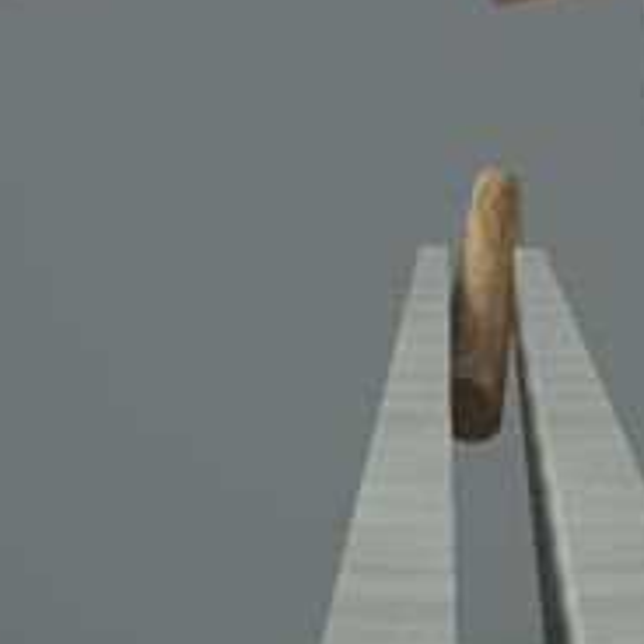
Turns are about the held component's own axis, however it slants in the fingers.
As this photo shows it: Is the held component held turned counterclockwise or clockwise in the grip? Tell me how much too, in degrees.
15° counterclockwise
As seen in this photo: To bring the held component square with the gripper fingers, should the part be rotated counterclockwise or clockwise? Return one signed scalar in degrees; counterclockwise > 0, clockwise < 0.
-15
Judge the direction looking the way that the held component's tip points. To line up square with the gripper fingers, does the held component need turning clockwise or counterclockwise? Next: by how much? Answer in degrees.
15° clockwise
